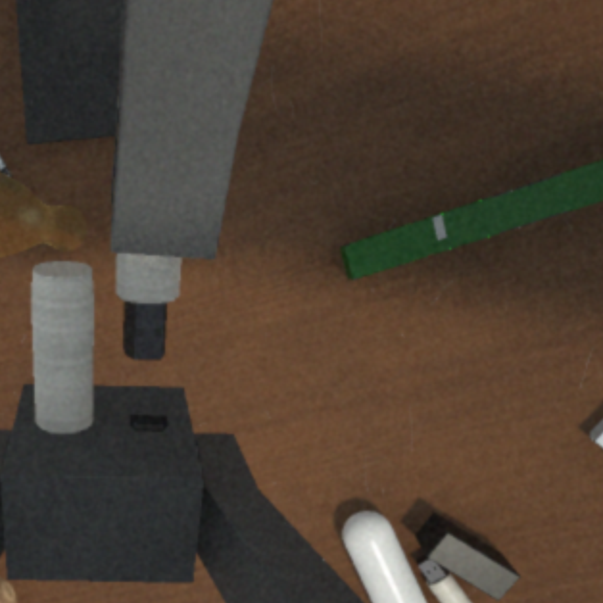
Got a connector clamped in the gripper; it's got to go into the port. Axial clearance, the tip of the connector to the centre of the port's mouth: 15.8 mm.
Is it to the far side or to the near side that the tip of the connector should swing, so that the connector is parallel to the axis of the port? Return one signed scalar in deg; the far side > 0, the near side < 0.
4
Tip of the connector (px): (144, 354)
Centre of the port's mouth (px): (148, 423)
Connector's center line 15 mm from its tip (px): (147, 280)
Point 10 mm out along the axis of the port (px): (151, 380)
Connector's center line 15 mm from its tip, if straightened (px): (148, 282)
